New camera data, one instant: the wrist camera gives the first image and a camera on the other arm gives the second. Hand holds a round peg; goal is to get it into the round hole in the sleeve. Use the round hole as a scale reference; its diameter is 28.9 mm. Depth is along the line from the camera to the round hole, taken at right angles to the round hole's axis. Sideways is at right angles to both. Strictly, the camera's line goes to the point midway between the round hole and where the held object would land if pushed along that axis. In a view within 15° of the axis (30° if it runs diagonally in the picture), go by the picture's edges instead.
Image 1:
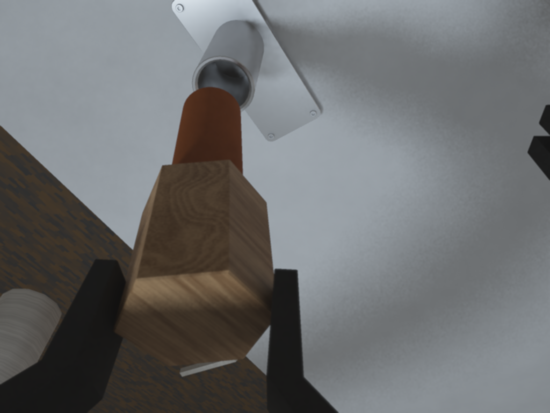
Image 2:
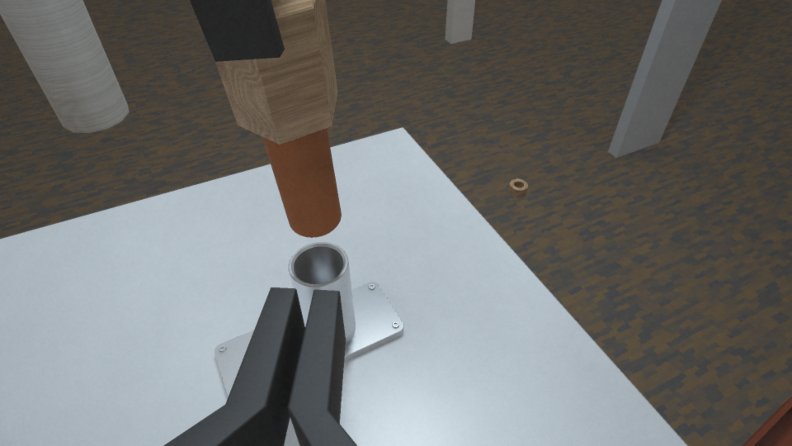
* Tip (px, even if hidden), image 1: (212, 112)
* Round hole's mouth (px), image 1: (223, 87)
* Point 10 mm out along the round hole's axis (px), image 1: (220, 95)
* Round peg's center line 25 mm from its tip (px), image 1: (210, 138)
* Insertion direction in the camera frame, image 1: [0.06, -0.63, 0.78]
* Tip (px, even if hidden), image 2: (315, 218)
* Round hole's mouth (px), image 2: (318, 263)
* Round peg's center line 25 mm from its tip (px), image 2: (308, 186)
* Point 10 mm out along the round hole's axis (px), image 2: (316, 251)
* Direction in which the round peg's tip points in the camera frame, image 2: [0.02, 0.62, 0.79]
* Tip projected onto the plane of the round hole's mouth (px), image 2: (323, 263)
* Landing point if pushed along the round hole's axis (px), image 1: (223, 82)
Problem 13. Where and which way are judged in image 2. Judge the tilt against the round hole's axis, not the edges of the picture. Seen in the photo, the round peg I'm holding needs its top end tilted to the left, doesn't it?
No
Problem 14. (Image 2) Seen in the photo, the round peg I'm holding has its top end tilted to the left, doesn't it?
Yes
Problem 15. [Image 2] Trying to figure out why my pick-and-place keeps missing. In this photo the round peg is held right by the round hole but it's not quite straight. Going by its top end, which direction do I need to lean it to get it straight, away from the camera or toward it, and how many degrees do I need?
Away from the camera, 7°
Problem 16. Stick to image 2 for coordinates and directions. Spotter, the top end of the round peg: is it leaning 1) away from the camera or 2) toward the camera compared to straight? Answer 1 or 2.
2
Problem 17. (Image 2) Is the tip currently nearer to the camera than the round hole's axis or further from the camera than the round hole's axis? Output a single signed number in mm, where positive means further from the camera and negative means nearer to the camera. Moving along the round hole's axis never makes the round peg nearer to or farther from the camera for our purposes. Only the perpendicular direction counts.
-1.2
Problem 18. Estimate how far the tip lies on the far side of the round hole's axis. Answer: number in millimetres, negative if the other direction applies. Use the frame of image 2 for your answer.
-1.2
